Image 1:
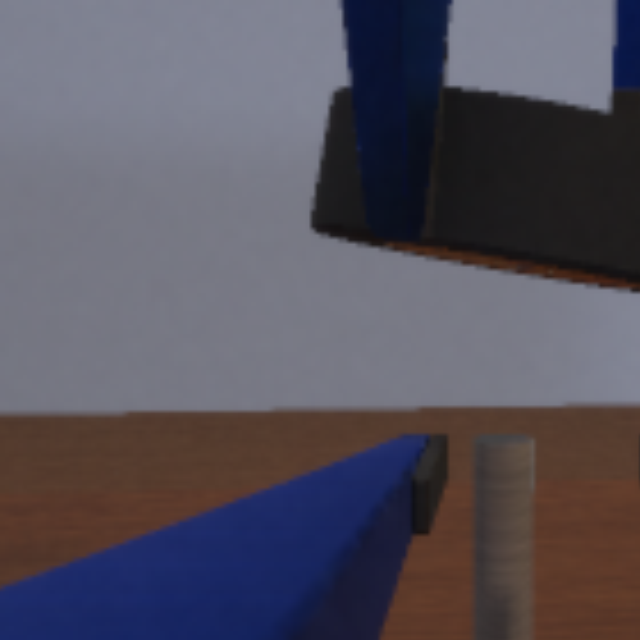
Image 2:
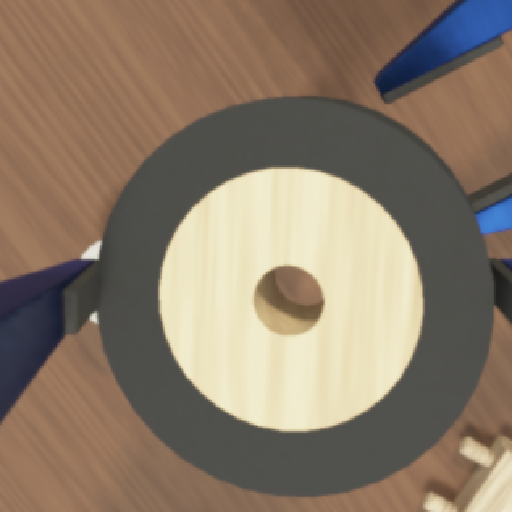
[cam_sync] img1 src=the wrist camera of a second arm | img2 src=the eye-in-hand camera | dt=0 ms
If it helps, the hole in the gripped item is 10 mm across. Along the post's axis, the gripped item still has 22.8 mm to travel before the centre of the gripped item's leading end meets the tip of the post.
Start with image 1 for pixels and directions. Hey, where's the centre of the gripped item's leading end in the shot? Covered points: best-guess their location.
(516, 267)
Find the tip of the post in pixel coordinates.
(503, 439)
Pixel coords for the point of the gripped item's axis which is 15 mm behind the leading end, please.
(535, 157)
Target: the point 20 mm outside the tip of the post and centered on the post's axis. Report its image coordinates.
(503, 289)
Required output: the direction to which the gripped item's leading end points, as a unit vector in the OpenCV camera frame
[-0.17, 0.99, -0.02]
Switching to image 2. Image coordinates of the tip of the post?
(325, 233)
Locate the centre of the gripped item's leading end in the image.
(306, 273)
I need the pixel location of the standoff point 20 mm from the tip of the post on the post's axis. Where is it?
(330, 266)
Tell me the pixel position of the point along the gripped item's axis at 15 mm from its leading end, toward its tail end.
(291, 295)
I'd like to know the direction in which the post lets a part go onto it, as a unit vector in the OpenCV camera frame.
[-0.01, -0.18, 0.98]
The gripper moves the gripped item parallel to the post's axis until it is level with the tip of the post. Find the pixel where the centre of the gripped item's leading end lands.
(303, 234)
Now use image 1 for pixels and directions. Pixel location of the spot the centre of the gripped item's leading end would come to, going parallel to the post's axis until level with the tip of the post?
(515, 434)
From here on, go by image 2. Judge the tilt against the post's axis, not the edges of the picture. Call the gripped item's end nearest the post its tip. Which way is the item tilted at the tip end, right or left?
Right
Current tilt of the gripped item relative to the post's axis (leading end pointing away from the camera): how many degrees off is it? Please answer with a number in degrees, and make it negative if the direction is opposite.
7
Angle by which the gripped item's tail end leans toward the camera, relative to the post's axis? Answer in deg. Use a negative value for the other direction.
7
